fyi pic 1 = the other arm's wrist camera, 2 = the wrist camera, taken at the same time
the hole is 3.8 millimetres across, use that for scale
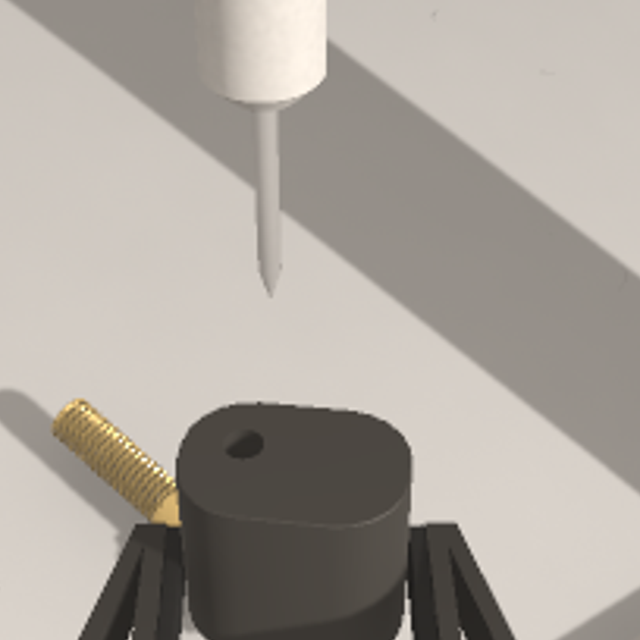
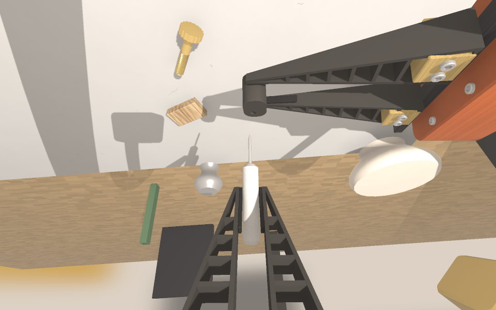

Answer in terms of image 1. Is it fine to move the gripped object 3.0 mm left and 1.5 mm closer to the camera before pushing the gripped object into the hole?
Yes. It's already straight, so go ahead.
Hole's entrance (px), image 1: (243, 444)
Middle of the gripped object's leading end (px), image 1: (271, 296)
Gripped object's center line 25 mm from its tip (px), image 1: (261, 29)
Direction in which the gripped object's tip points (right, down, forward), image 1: [0.02, 0.75, 0.66]
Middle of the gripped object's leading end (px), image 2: (249, 134)
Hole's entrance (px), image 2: (252, 113)
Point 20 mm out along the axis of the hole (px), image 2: (253, 141)
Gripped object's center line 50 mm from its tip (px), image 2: (251, 216)
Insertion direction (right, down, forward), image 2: [-0.01, -0.96, 0.29]
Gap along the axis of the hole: 15.8 mm
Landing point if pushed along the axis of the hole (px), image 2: (249, 111)
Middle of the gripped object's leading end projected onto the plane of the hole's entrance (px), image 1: (275, 430)

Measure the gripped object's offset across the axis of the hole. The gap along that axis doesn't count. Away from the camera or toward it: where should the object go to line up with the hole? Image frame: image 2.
Away from it

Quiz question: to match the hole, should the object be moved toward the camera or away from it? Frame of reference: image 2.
Away from it
